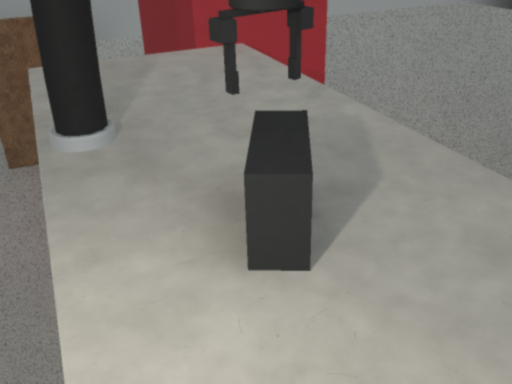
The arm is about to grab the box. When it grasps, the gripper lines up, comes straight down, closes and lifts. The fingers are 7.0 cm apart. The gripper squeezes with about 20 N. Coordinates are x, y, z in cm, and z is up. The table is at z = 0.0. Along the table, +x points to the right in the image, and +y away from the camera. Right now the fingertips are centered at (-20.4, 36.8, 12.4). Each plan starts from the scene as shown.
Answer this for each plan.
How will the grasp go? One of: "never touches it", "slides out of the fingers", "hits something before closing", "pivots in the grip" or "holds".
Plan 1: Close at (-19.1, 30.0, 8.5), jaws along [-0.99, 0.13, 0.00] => holds
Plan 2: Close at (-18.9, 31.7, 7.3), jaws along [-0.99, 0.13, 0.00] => holds
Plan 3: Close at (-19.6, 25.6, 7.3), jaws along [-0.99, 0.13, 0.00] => holds
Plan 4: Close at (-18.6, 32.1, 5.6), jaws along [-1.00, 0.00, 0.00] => holds
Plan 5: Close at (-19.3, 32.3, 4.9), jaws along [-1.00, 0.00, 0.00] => holds
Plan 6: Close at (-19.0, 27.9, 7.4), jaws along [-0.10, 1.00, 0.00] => hits something before closing
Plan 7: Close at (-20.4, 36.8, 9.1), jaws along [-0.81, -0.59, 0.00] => slides out of the fingers
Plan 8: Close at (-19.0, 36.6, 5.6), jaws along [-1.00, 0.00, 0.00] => holds
